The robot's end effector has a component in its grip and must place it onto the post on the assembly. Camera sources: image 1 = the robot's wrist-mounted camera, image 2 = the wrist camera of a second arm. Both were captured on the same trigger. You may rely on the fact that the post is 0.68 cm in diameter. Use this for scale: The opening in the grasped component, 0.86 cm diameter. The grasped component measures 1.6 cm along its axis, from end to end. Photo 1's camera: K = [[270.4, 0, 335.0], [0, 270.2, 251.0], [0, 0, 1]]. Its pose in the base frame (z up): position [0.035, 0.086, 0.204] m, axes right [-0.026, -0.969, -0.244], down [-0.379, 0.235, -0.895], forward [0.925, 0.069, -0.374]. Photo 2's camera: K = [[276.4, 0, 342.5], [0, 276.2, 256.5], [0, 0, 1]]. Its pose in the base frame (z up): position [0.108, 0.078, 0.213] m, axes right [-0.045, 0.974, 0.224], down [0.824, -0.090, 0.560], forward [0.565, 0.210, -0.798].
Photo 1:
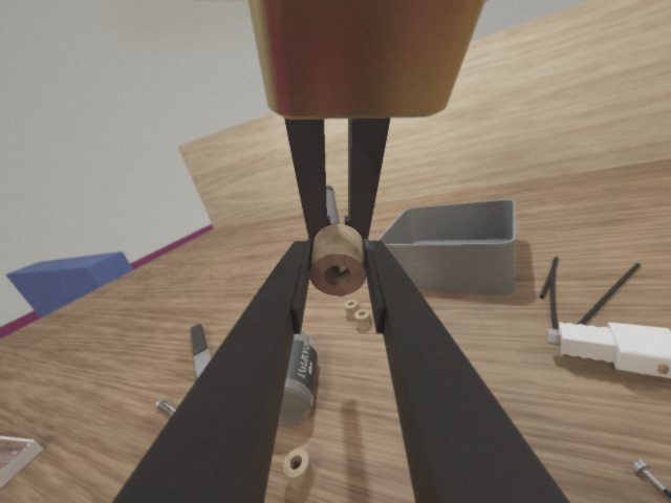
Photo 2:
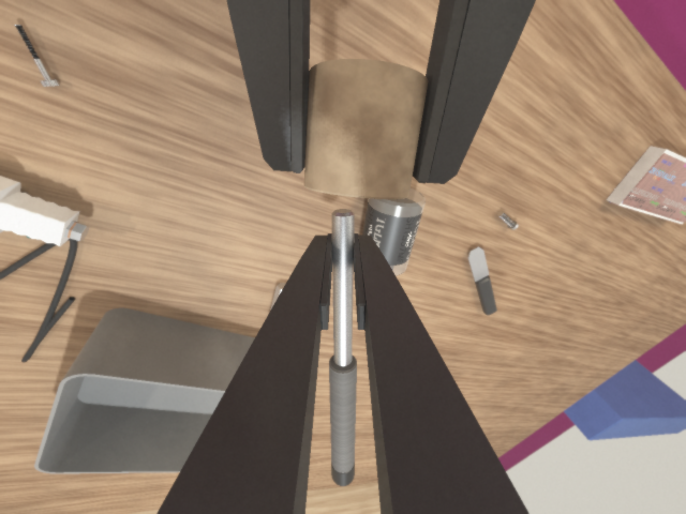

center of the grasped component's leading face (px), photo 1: x=338, y=244
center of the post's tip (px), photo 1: x=341, y=292
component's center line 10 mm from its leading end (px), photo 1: x=337, y=262
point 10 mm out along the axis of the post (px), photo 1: x=343, y=308
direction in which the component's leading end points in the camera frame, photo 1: [0.02, -0.61, 0.79]
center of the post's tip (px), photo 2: x=343, y=210
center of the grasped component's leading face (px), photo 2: x=356, y=191
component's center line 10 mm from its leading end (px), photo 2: x=363, y=127
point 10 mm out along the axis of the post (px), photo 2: x=343, y=176
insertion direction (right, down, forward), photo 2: [0.00, 0.92, 0.40]
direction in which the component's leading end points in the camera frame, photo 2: [-0.09, 0.94, 0.33]
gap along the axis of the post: 11.5 mm
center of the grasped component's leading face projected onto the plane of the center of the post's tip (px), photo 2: x=354, y=254
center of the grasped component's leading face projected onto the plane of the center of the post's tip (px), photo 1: x=335, y=229
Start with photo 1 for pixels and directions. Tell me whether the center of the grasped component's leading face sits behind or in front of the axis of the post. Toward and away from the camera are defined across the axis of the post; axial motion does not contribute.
in front
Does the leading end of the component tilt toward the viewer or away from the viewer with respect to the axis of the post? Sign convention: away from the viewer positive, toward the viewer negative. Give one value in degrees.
-4
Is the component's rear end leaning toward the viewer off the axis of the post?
no
